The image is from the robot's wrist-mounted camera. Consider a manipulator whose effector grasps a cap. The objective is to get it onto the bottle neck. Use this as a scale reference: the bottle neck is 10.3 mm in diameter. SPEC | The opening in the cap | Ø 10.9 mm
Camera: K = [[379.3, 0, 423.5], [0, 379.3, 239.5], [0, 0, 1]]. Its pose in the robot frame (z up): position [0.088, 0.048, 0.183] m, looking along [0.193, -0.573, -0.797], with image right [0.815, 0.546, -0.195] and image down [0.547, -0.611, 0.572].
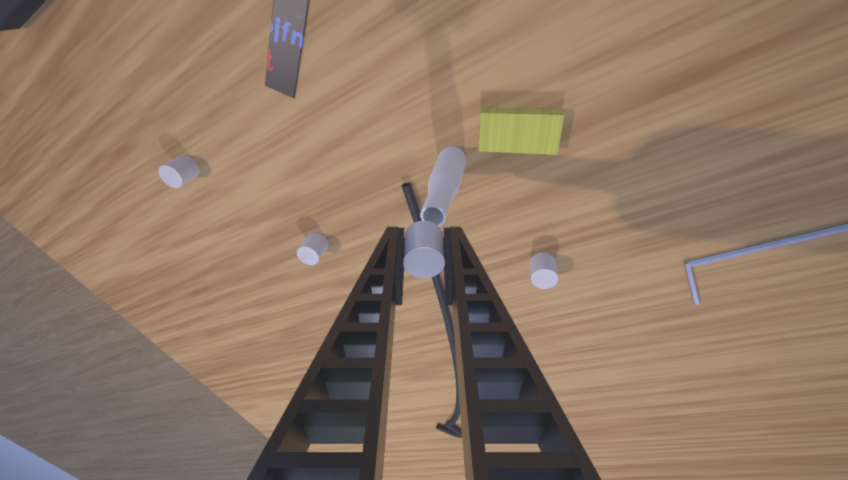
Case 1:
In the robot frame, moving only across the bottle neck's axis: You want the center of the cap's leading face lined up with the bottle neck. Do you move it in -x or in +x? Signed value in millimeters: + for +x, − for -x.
0.3
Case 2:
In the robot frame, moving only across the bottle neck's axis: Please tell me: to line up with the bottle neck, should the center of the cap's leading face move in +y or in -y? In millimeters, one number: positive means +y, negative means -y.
1.9
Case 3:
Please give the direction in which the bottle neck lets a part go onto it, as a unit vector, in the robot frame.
[0.00, 0.00, -1.00]
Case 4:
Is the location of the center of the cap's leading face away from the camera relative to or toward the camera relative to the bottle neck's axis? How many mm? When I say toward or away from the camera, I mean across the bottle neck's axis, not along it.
1.7 mm away
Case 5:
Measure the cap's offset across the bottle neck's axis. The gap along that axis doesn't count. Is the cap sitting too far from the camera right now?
Yes
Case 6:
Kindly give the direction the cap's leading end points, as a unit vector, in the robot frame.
[-0.18, -0.08, -0.98]
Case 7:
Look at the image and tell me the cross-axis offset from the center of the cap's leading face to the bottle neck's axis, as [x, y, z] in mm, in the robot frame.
[0.3, 1.9, 0.0]
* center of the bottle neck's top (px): (433, 216)
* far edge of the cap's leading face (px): (419, 250)
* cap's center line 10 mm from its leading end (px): (423, 252)
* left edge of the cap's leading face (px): (405, 231)
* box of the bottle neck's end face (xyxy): [420, 205, 445, 227]
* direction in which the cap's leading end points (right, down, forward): [0.00, -0.61, 0.79]
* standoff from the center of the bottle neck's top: 12.0 mm
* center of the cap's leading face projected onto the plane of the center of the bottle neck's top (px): (429, 219)
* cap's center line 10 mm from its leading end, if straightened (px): (418, 251)
